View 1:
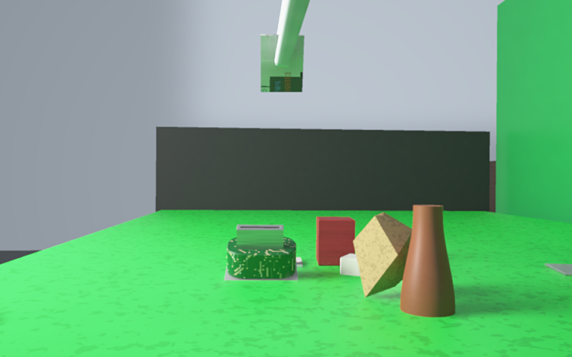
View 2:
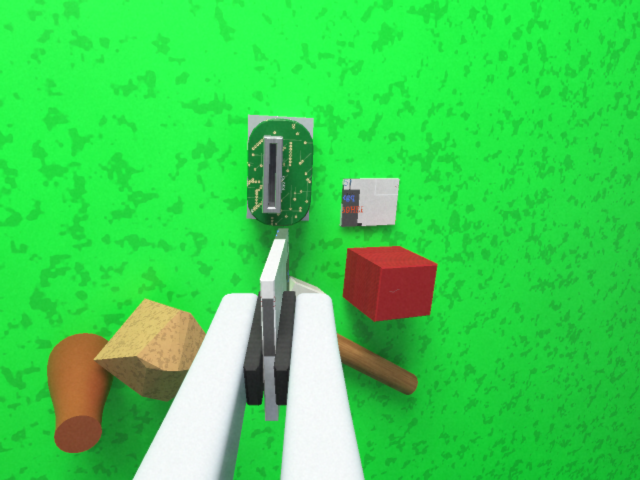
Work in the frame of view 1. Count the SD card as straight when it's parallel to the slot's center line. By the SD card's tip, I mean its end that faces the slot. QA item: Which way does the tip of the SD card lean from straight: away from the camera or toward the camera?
The tip leans 6° away from the camera.
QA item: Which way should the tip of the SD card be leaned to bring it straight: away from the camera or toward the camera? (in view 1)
The tip should be leaned 6° toward the camera.
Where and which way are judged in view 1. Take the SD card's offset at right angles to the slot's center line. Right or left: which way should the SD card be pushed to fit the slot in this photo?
It should be pushed to the left.
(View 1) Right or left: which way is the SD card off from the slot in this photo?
It's off to the right.
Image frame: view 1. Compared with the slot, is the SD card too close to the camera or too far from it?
Too far
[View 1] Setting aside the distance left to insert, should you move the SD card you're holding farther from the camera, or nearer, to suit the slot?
Nearer
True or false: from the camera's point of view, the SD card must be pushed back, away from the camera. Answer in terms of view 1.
False
